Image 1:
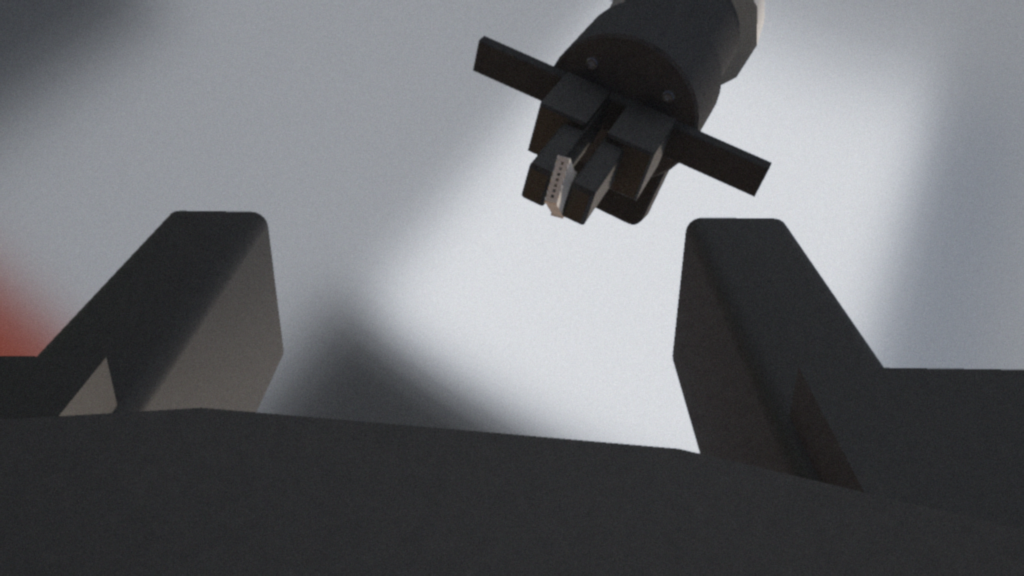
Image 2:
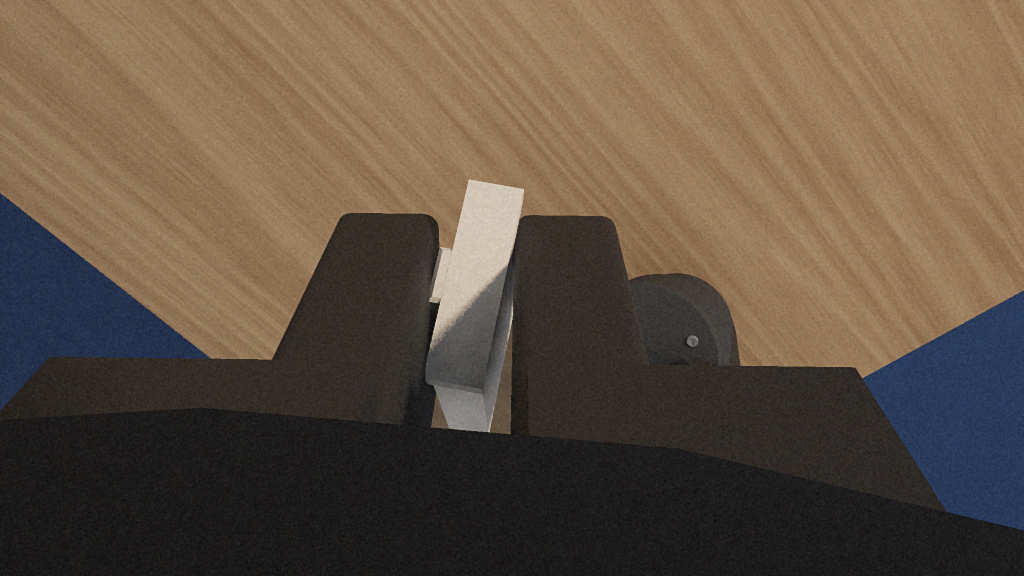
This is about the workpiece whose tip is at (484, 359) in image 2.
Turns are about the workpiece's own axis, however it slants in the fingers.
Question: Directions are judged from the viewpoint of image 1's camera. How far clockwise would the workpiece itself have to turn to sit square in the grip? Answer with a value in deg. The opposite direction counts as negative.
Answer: 10
